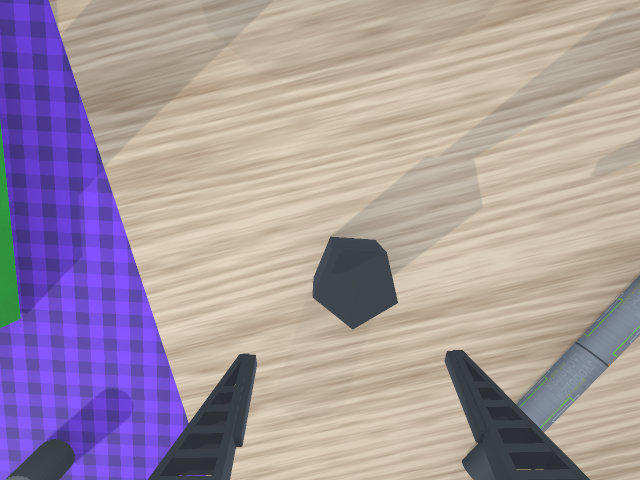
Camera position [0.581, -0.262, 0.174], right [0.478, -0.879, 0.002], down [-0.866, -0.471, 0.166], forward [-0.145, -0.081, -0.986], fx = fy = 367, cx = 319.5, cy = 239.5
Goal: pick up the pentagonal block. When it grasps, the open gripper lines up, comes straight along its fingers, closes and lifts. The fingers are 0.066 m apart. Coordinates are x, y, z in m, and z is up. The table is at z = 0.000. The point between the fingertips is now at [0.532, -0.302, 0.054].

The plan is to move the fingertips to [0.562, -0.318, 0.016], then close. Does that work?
No

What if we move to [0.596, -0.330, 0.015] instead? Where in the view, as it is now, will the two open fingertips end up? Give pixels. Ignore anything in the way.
[396, 224] and [547, 222]
